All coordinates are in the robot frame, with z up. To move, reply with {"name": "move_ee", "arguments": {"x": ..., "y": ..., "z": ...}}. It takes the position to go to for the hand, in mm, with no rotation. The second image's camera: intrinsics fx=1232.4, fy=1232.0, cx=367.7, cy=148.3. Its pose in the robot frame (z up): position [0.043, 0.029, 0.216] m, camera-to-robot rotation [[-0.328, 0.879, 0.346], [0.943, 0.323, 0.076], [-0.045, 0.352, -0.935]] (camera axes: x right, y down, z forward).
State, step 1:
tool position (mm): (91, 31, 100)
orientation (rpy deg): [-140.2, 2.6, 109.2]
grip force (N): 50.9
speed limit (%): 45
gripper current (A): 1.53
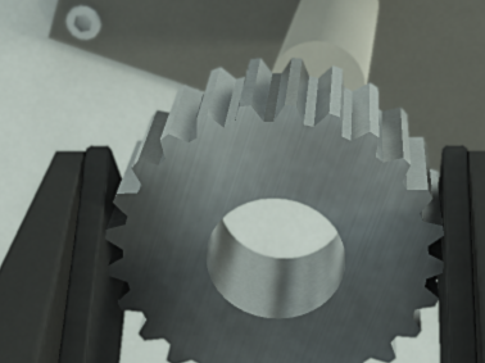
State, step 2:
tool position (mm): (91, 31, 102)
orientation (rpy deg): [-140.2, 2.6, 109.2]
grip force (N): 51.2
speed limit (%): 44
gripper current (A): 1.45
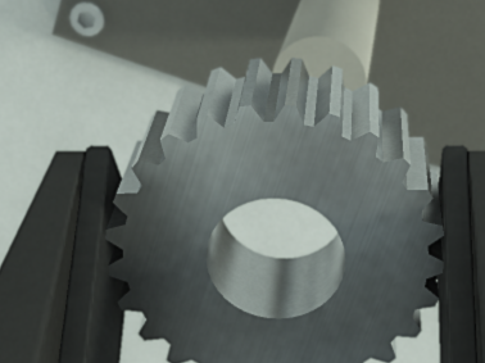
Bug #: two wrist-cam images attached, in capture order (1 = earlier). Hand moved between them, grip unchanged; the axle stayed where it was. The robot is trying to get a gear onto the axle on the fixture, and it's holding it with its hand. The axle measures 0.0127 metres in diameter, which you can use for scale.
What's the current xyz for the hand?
(91, 31, 102)

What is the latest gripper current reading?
1.45 A
